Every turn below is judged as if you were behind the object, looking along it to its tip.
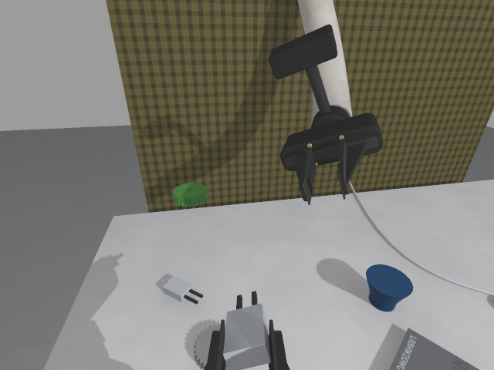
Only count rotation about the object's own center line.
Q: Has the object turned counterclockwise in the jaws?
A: Yes
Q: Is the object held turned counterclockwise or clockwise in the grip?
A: Counterclockwise
